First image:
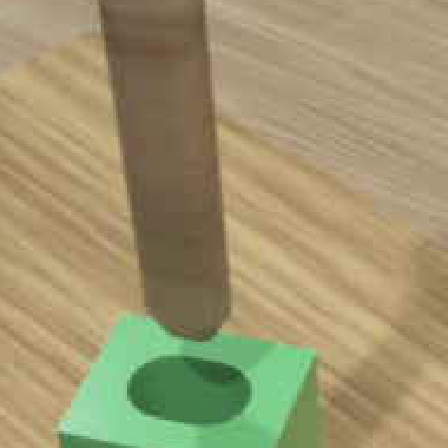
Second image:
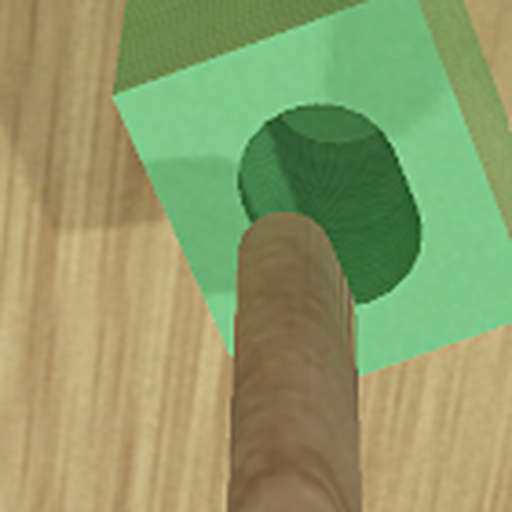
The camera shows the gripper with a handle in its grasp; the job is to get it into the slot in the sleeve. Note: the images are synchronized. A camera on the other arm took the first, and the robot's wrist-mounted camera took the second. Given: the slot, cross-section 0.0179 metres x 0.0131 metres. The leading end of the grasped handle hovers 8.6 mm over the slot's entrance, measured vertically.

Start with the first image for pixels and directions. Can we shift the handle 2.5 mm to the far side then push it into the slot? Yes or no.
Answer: No. That move goes the wrong way. Shift the handle 2.5 mm to the near side. Then push it straight in.
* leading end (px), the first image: [191, 329]
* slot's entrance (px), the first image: [189, 389]
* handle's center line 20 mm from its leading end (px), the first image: [175, 203]
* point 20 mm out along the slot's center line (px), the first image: [174, 273]
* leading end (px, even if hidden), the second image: [296, 261]
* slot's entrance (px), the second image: [330, 207]
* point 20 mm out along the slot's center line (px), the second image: [332, 314]
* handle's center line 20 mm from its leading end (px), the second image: [296, 375]
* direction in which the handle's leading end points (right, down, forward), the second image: [-0.04, -0.53, 0.85]
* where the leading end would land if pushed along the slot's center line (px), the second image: [296, 217]
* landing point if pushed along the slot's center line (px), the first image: [197, 376]

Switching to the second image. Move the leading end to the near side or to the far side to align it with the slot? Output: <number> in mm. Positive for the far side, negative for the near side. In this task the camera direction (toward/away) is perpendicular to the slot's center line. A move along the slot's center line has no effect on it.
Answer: -0.8

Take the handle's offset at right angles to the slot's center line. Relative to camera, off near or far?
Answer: Far
